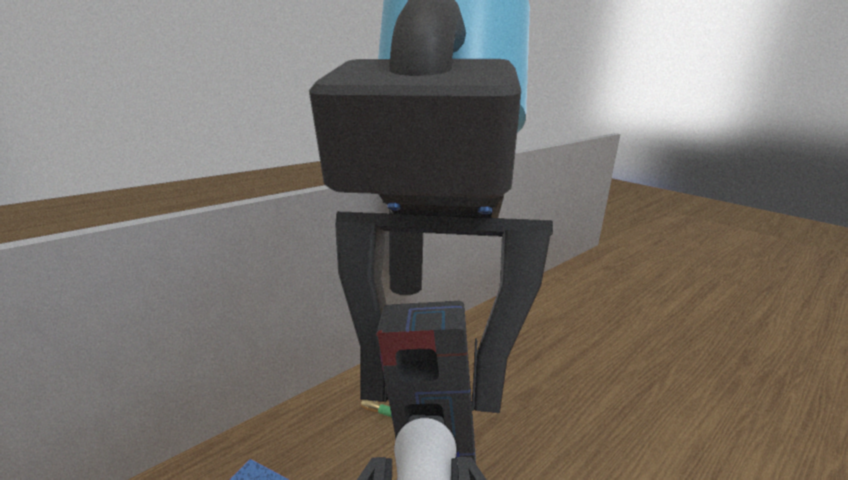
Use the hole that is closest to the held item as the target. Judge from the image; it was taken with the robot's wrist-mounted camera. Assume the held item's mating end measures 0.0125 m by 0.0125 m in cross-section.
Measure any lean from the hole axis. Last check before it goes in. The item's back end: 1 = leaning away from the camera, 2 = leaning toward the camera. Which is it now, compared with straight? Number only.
2

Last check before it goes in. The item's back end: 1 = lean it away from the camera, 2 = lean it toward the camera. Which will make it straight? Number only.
1

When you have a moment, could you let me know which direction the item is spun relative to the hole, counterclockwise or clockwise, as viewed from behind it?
Clockwise

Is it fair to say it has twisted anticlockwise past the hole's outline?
No

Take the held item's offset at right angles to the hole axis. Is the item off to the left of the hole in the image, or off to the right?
It's off to the right.

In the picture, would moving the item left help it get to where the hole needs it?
Yes

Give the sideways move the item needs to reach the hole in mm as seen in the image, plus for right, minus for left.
-0.8 mm
